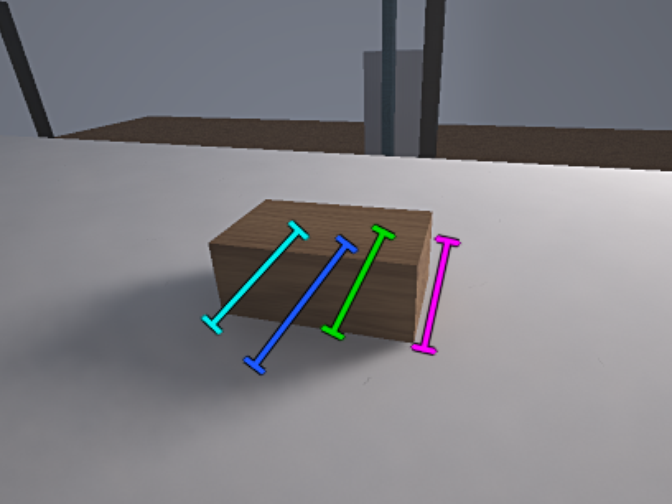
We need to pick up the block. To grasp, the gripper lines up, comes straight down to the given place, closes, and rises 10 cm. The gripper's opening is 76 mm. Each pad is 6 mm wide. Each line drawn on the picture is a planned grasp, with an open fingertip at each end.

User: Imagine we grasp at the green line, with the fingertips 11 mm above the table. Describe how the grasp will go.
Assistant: It's held firmly, and lifts cleanly.
